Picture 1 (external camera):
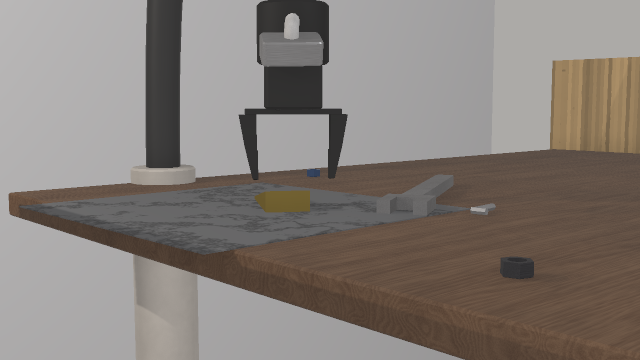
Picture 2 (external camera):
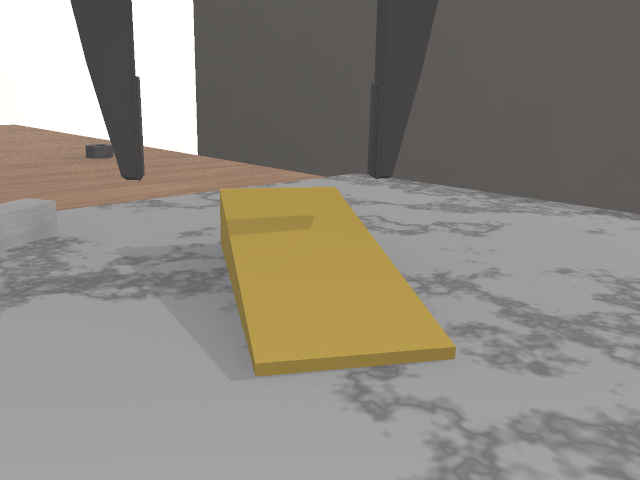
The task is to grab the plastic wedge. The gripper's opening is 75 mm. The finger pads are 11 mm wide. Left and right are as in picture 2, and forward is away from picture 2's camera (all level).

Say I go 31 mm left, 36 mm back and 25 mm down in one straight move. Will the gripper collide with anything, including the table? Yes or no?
Yes
